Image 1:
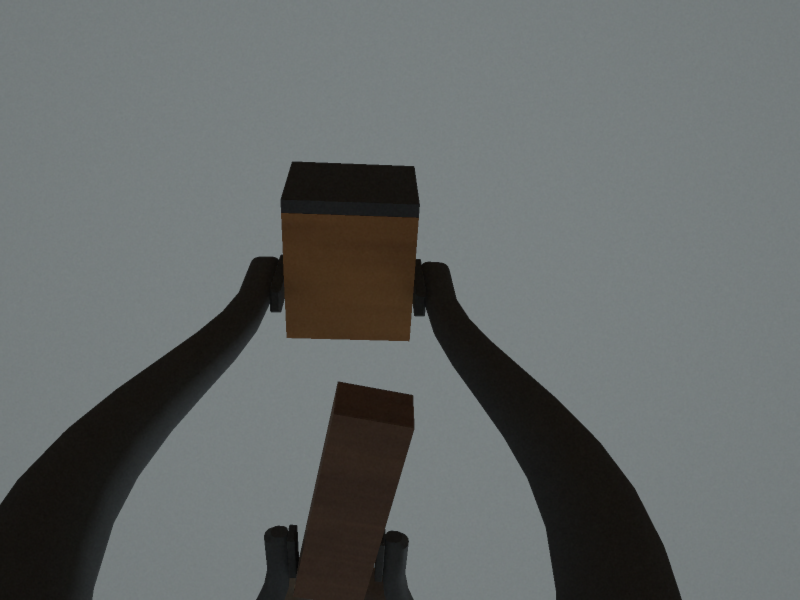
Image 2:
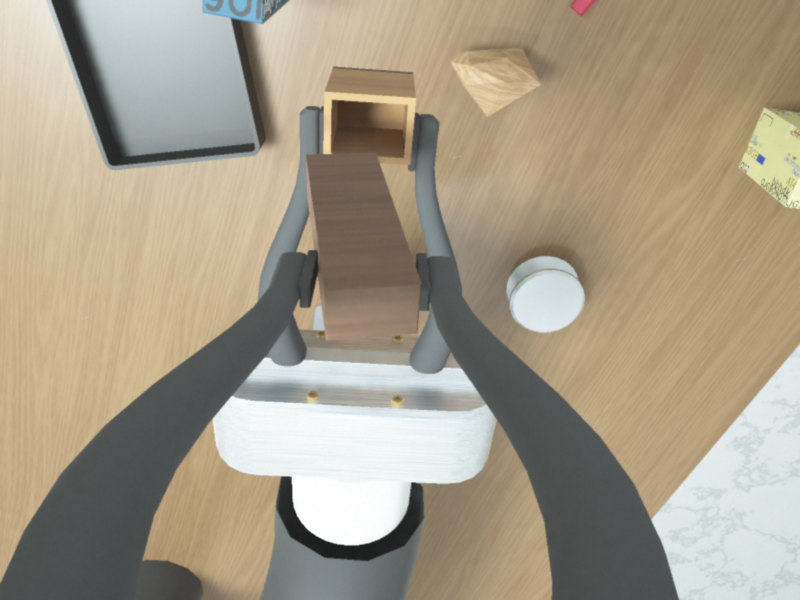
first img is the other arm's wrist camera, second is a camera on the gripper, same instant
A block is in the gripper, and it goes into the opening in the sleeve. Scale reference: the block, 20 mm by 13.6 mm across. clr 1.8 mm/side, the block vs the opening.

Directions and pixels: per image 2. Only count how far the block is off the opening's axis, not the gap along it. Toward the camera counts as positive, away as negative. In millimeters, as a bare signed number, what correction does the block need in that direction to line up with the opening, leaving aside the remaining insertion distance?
7.7
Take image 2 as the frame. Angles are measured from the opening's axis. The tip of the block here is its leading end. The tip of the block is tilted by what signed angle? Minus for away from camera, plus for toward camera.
+3°
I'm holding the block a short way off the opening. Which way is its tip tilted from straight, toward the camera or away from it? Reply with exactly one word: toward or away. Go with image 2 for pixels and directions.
toward
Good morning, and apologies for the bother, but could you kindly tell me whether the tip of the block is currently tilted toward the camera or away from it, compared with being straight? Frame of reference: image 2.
Toward
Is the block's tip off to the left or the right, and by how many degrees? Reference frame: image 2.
The left, 10°
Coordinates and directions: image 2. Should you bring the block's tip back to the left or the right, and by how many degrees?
The right, 10°
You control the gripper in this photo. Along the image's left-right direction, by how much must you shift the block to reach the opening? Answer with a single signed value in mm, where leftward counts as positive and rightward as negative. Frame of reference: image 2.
-6.1 mm
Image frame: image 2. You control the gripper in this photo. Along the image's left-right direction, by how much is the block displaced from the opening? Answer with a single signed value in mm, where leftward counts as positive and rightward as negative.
+6.1 mm
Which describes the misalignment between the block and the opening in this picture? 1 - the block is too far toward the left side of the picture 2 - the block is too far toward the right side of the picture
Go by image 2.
1
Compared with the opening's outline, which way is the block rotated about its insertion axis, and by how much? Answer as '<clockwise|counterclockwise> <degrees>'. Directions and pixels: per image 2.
counterclockwise 2
